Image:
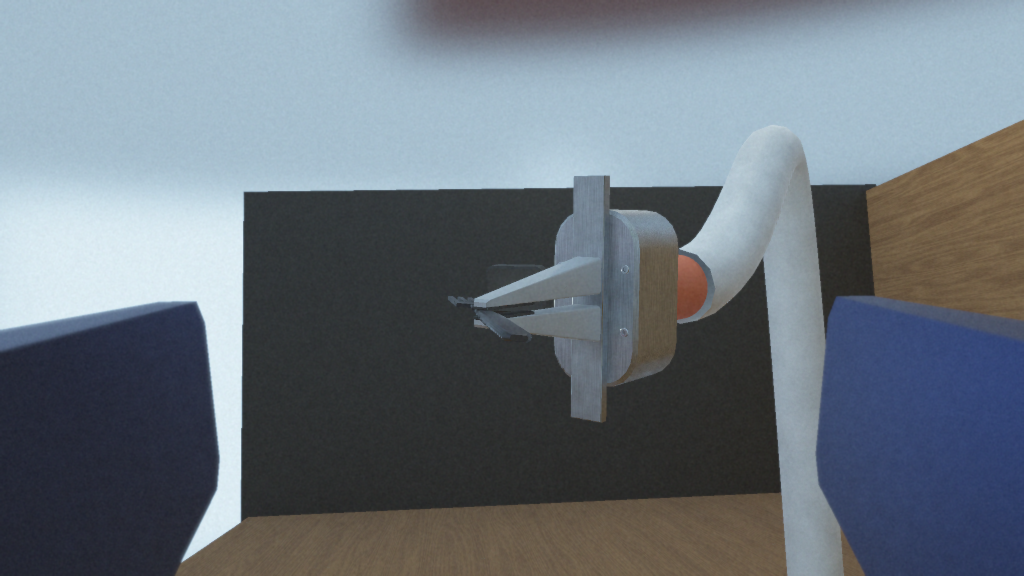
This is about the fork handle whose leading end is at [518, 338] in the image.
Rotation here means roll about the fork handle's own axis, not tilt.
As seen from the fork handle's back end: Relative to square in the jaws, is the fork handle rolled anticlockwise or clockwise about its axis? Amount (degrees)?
5.3° anticlockwise

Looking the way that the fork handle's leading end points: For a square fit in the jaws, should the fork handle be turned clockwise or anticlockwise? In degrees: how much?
5.3° clockwise

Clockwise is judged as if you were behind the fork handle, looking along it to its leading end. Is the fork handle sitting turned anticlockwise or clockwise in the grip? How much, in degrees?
5.3° anticlockwise
